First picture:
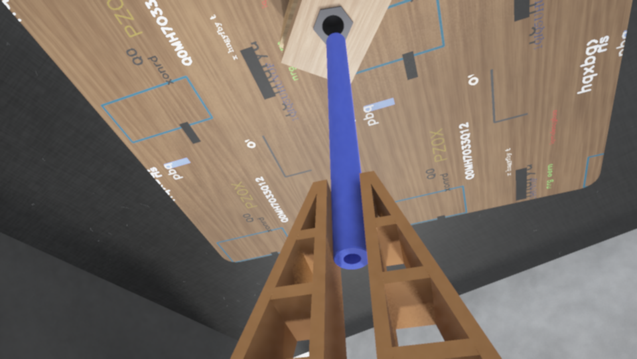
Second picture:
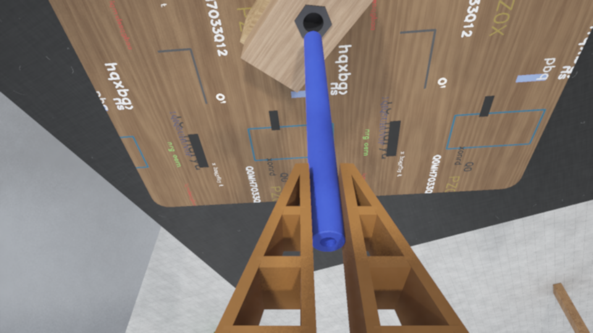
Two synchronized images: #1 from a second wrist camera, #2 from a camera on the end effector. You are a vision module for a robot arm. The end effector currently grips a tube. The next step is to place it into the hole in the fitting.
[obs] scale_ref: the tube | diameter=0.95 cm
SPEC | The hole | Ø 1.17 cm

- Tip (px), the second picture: (312, 40)
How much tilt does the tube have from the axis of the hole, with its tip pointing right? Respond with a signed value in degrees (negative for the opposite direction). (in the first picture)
0
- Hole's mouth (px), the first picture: (333, 26)
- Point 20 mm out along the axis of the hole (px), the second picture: (314, 37)
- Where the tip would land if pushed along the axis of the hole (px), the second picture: (311, 23)
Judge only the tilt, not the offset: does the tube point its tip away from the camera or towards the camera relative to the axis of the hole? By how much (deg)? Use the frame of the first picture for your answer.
0 degrees
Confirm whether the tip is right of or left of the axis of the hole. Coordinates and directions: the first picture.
Right
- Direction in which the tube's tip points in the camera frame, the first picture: [0.00, -0.68, 0.74]
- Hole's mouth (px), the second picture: (313, 22)
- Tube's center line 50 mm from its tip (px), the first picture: (339, 96)
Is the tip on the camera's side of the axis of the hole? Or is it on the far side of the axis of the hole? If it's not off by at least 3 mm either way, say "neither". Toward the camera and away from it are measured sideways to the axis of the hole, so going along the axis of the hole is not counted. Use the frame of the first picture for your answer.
neither
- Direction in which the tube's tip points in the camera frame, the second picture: [0.00, -0.68, 0.73]
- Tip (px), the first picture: (335, 42)
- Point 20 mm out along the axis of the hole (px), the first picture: (334, 42)
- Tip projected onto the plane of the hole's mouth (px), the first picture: (334, 24)
